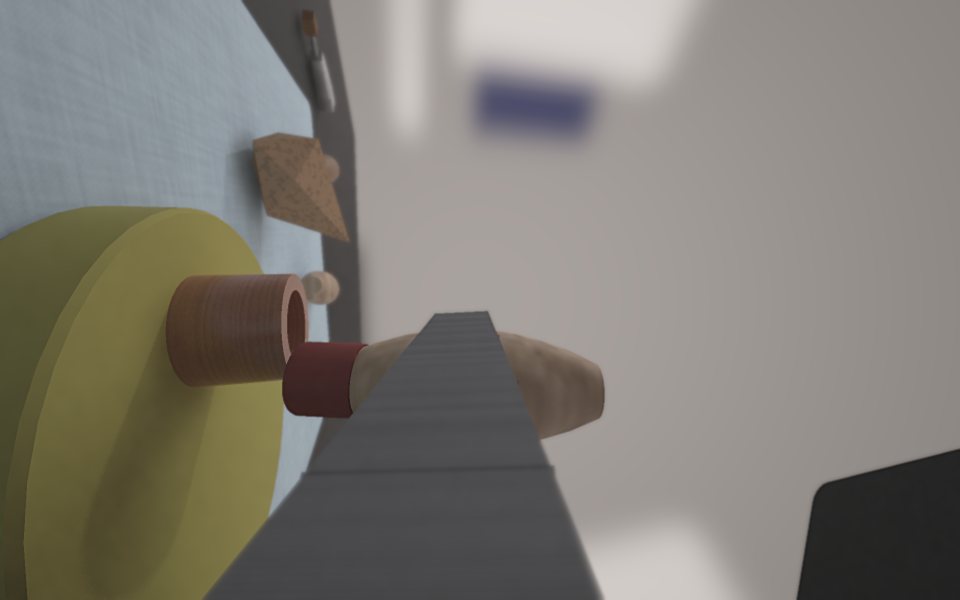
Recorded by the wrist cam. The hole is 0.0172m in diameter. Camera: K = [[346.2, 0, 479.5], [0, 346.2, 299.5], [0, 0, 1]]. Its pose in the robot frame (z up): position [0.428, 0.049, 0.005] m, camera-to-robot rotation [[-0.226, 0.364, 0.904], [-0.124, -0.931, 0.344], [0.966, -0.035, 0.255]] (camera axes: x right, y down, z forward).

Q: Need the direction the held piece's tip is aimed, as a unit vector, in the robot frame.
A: [0.23, 0.17, -0.96]
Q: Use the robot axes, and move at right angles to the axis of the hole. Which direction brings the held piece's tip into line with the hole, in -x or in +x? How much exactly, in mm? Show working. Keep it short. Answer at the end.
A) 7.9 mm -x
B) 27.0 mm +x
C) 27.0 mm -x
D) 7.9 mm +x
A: Move down in the image ≈ -11.4 mm, along [0.25, -0.97, 0.00]
Move away from the camera ≈ 11.1 mm, along [0.97, 0.25, 0.00]
x: -11.4 × 0.25 + 11.1 × 0.97 = 7.9 mm
Answer: D
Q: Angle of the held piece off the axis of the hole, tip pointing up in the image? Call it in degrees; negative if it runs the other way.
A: 6
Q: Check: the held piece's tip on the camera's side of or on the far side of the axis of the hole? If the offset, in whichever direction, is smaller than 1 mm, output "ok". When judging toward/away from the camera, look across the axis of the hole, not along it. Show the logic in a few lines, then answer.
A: Tip at [302, 377], hole at [297, 325]
Gap along the axis ≈ 3.5 mm
Pushed straight in, it lands at [283, 379]
Its miss has a component of 13.8 px towards the camera
Scale that way ≈ 1.25 px/mm
Offset = 13.8 / 1.25 = 11.0 mm
Answer: Camera's side
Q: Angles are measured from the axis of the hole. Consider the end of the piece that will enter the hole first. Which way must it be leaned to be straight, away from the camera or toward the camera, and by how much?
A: Toward the camera, 15°
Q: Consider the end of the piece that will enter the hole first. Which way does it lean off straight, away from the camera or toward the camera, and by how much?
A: Away from the camera, 15°
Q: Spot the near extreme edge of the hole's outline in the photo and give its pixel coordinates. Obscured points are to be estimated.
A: [286, 323]
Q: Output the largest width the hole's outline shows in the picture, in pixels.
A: 72
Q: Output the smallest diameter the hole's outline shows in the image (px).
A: 19
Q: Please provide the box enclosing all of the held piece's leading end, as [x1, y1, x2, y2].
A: [281, 342, 319, 414]
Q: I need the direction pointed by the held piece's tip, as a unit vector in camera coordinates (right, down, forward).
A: [-1.00, -0.04, 0.02]
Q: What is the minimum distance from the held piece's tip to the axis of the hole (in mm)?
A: 15.9
